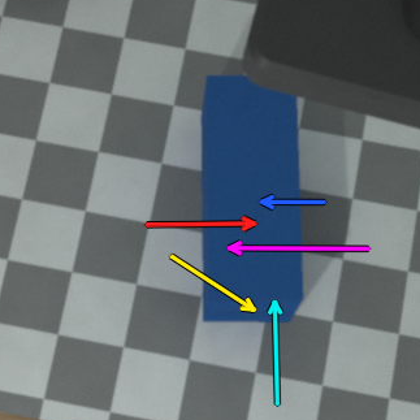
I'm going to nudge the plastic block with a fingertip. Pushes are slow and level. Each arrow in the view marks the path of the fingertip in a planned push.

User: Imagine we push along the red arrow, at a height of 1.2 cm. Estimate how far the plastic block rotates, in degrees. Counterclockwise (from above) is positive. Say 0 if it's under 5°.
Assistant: 21
